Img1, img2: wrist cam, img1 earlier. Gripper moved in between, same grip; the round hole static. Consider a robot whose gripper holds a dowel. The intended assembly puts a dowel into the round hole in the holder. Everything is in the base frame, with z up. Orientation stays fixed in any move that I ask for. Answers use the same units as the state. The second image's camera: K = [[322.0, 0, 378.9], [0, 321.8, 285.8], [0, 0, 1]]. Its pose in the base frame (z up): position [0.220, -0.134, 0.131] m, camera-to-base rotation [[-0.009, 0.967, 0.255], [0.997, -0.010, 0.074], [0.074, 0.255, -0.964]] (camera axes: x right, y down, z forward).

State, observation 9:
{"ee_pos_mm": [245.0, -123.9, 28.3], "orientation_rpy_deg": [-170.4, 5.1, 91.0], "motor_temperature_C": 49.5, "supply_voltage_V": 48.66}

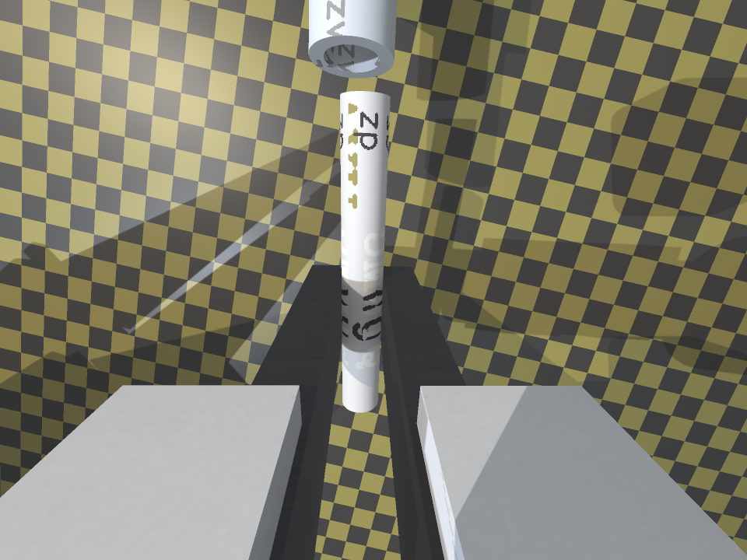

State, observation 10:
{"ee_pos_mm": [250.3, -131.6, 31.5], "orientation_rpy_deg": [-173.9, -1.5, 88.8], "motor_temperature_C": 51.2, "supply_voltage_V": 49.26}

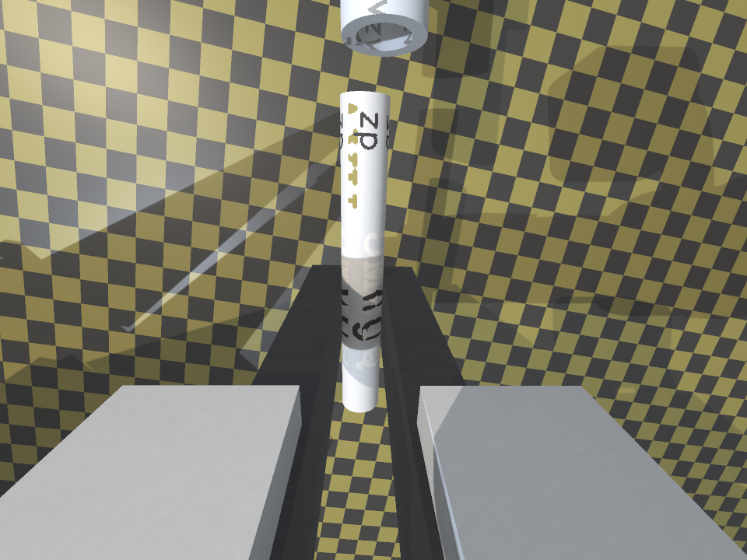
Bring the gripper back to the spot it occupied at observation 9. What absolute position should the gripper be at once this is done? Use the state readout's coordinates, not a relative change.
[245.0, -123.9, 28.3]
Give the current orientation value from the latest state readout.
[-173.9, -1.5, 88.8]
